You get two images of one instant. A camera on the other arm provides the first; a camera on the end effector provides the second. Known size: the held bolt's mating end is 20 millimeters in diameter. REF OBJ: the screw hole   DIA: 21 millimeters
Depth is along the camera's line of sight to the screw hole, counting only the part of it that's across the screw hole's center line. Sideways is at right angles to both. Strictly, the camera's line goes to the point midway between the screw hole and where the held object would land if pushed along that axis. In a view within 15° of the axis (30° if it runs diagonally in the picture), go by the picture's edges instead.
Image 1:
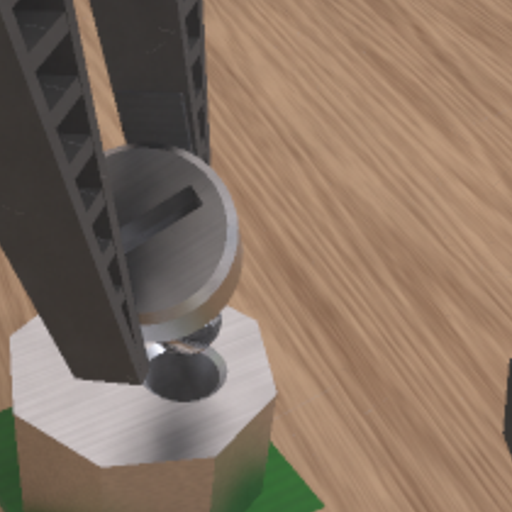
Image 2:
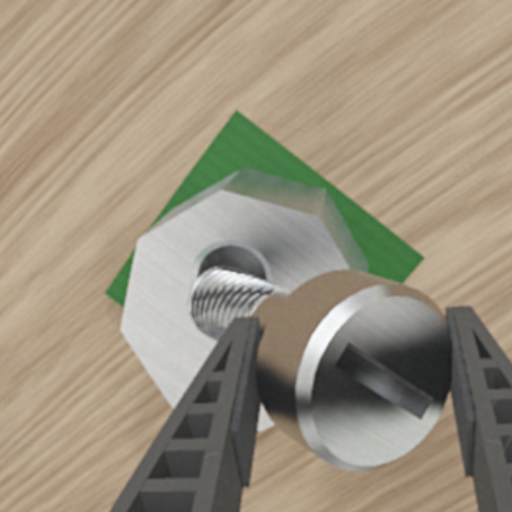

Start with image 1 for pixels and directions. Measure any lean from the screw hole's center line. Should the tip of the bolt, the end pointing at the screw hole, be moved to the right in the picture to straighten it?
No

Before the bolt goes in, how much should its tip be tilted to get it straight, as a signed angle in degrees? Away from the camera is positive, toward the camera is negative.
-34°

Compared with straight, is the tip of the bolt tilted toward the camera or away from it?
The tip is tilted 34° away from the camera.

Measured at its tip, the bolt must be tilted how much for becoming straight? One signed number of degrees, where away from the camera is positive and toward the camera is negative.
-34°
